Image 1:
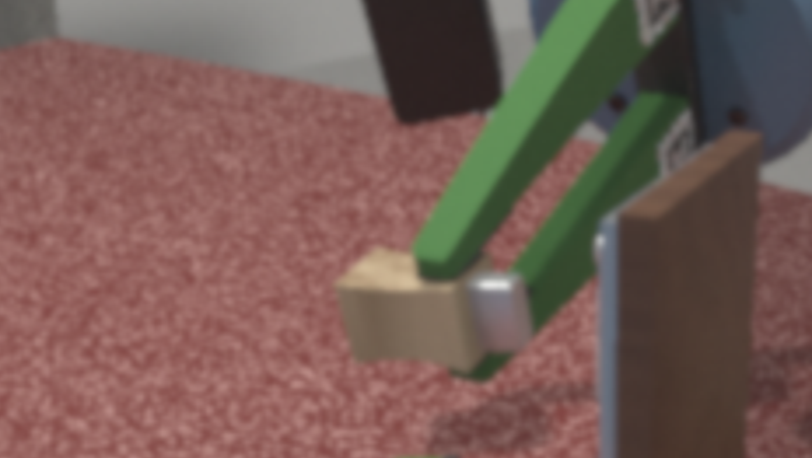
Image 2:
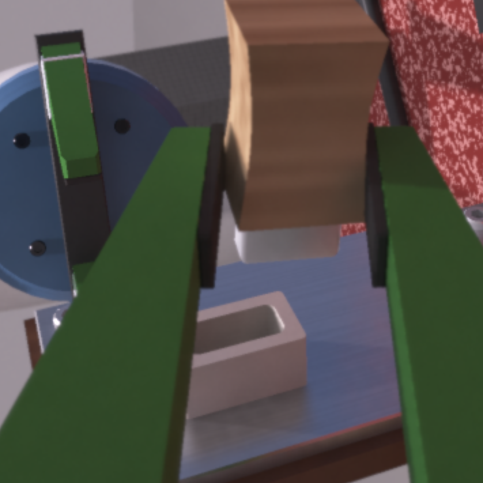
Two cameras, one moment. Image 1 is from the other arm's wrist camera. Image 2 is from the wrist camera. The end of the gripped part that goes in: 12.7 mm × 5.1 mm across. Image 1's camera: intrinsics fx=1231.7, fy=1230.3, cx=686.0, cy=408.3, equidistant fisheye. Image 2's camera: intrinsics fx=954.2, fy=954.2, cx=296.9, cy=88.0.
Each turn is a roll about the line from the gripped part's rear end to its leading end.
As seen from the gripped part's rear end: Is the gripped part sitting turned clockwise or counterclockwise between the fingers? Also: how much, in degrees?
13° counterclockwise
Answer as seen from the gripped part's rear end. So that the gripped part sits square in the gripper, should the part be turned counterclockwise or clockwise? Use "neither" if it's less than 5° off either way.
clockwise
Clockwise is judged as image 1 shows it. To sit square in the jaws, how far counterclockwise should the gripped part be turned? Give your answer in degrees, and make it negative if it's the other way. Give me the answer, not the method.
13
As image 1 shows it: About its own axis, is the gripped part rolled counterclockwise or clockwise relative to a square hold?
clockwise
